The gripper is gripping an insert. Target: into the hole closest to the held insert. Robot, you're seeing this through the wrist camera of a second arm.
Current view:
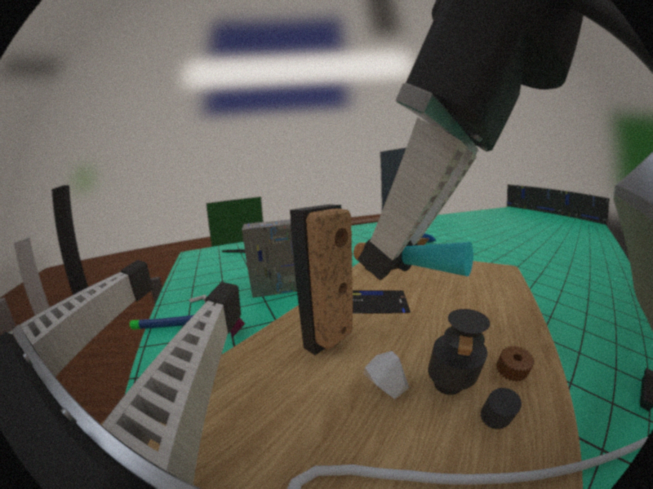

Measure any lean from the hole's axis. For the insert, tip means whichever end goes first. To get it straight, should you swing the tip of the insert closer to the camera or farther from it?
closer
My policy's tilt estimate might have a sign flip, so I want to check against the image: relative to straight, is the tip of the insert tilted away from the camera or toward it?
The tip is tilted away from the camera.
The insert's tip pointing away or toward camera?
away
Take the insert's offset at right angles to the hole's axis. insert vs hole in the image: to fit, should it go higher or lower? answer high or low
high
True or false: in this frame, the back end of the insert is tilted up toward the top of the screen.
True
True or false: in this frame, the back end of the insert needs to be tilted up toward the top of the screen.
False
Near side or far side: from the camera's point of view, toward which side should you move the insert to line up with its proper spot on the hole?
Near side
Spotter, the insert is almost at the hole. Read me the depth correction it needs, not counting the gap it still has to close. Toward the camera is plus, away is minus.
+2.7 mm
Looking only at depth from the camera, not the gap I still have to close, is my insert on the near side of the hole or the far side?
It's on the far side.
